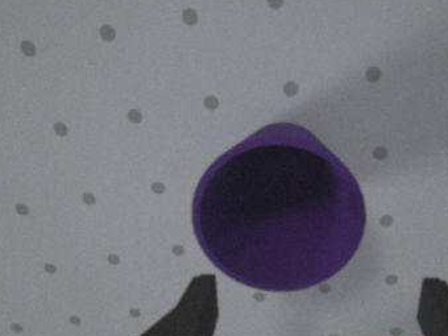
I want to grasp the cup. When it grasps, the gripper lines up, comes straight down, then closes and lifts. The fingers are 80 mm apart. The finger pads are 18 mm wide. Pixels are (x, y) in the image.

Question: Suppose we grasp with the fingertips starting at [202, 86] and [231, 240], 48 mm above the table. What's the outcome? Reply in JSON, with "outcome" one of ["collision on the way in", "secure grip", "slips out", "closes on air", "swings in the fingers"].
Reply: {"outcome": "collision on the way in"}
